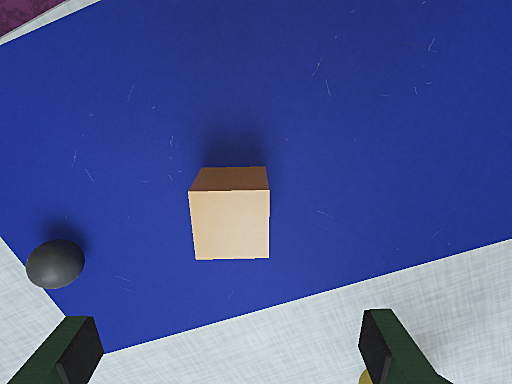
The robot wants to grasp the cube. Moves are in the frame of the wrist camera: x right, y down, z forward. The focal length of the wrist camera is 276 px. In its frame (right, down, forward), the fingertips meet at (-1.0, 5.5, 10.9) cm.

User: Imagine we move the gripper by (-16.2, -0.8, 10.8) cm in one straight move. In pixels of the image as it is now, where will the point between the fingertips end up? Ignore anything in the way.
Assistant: (37, 251)

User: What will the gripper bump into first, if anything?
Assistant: Nothing
